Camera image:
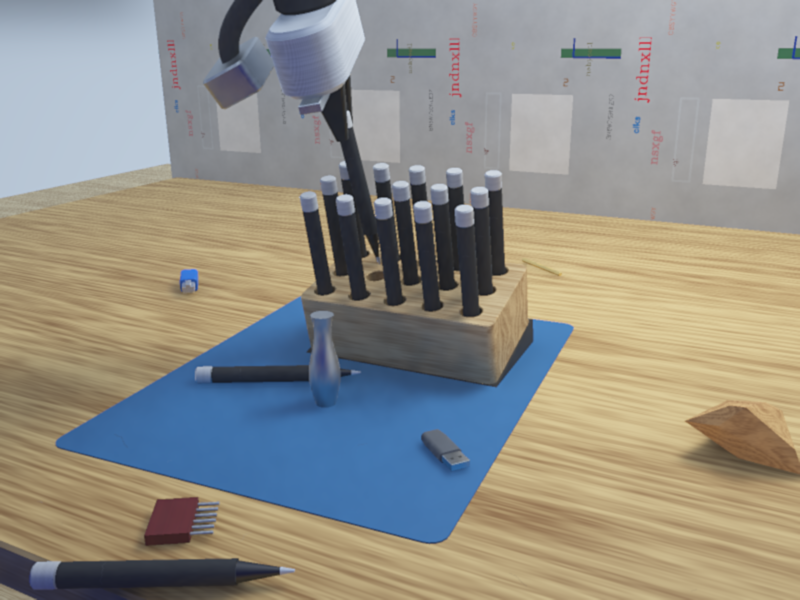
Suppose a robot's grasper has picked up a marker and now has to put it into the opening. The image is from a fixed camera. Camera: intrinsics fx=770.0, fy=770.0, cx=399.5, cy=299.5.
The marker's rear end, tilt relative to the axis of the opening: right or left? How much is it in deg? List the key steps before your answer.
Leading end at [379, 264]
50 mm back along its center line: [363, 203]
If it were straight, that would be at [371, 205]
The difference has a component of 6.9 px left
At about 1.35 px/mm, that's 6.9 / 1.35 = 5.1 mm
Its rear end leans asin(5.1 / 50) = 6° that way, so its leading end points right
Final answer: Left, 6°

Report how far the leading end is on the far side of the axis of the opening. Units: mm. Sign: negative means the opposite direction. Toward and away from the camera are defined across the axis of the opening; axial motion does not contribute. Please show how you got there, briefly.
Leading end at [379, 264], opening at [376, 275]
Gap along the axis ≈ 10.6 mm
Pushed straight in, it lands at [381, 276]
Its miss has a component of 1.0 px towards the camera
Scale that way ≈ 0.62 px/mm
Offset = 1.0 / 0.62 = 1.6 mm
Final answer: -1.6

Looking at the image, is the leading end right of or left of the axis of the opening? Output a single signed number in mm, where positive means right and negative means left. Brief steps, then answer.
Leading end at [379, 264], opening at [376, 275]
Gap along the axis ≈ 10.6 mm
Pushed straight in, it lands at [381, 276]
Its miss has a component of 4.4 px right
Scale that way ≈ 1.28 px/mm
Offset = 4.4 / 1.28 = 3.4 mm
Final answer: 3.4

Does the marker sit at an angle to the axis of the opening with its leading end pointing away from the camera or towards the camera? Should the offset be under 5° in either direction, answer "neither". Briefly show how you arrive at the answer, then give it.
Leading end at [379, 264]
50 mm back along its center line: [363, 203]
If it were straight, that would be at [371, 205]
The difference has a component of 3.4 px away from the camera
At about 0.54 px/mm, that's 3.4 / 0.54 = 6.3 mm
Its rear end leans asin(6.3 / 50) = 7° that way, so its leading end points towards the camera
Final answer: Towards
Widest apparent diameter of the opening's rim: 20 px
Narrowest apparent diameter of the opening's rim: 10 px
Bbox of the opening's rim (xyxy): [366, 270, 386, 280]
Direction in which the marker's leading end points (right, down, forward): [0.22, 0.89, 0.40]
